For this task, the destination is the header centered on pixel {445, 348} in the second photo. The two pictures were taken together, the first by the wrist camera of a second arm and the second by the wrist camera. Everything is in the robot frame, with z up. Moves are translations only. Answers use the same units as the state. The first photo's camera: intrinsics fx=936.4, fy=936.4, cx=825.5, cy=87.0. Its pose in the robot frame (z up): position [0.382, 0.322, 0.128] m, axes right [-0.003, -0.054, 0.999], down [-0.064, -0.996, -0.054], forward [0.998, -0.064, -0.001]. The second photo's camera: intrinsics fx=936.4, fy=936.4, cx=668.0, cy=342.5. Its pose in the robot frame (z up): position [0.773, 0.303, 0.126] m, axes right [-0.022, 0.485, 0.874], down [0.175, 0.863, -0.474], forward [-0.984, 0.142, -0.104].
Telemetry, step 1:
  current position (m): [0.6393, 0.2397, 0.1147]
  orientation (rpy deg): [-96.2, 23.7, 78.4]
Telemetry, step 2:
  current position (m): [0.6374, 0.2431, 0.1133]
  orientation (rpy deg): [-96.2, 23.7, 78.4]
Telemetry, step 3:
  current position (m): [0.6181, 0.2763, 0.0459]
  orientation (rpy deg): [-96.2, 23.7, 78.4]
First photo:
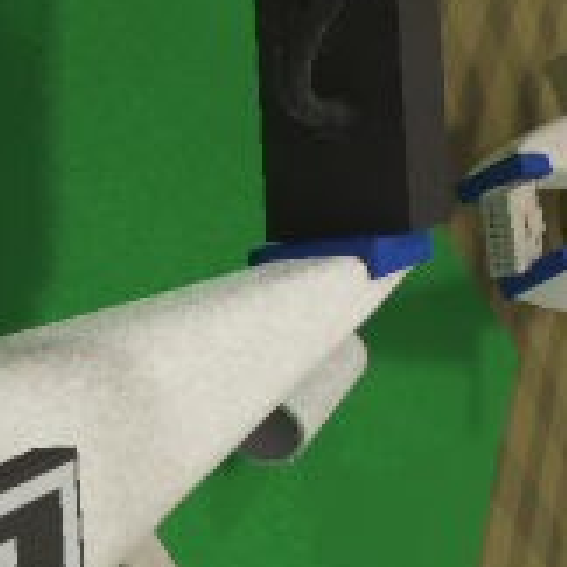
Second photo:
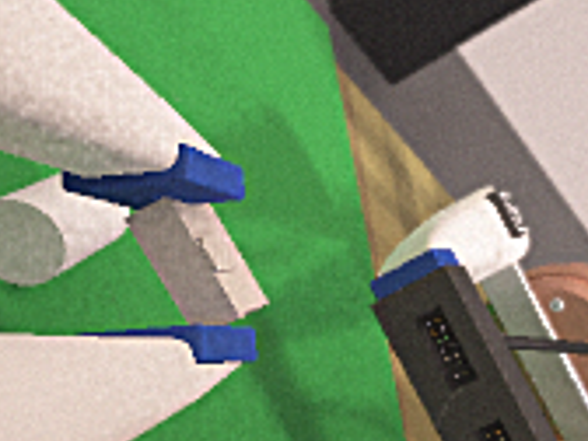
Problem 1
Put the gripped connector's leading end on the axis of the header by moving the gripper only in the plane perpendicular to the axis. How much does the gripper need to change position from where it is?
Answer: [0.0027, 0.0278, 0.0072]
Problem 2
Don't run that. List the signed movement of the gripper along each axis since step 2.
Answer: [-0.0193, 0.0332, -0.0674]
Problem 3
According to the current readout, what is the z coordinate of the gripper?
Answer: 0.0459 m
